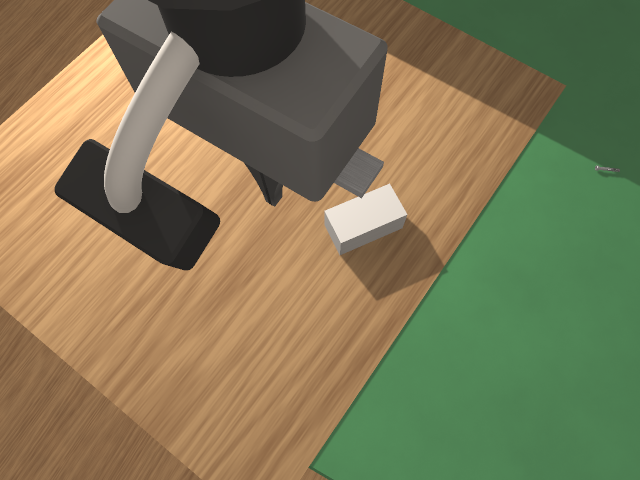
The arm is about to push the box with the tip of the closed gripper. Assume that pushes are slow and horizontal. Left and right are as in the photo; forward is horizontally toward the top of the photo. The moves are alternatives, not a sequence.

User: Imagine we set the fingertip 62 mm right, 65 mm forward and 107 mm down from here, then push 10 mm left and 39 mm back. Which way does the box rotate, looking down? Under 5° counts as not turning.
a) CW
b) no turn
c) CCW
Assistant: c

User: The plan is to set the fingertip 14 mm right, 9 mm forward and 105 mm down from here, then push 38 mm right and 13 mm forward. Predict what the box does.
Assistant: It slides along with almost no turn.

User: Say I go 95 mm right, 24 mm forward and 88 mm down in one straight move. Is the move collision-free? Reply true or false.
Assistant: false

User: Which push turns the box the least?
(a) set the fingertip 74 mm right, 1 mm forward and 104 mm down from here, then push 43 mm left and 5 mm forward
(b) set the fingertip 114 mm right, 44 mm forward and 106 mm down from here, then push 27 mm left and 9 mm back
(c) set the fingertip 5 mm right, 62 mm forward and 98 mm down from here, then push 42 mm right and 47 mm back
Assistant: (b)

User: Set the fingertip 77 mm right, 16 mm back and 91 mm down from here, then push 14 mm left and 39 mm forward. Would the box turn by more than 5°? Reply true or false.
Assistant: true

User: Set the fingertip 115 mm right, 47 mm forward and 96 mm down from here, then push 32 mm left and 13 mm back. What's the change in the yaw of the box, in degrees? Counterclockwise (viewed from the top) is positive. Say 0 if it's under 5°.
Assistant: 0

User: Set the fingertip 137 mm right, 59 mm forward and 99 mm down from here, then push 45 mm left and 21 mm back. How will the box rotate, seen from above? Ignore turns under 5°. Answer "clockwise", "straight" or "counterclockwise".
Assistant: straight

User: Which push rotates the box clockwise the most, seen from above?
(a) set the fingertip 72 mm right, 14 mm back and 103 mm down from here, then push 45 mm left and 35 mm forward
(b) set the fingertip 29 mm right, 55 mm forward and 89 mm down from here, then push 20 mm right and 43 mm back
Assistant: (a)

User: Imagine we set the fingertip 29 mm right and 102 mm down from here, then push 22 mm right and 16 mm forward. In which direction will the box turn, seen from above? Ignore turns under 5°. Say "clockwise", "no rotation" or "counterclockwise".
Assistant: no rotation

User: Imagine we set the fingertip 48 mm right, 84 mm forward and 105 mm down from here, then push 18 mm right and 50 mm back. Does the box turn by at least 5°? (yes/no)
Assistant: no

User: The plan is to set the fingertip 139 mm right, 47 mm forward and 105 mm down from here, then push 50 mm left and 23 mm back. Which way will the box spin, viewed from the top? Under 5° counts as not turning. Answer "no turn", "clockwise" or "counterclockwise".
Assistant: clockwise
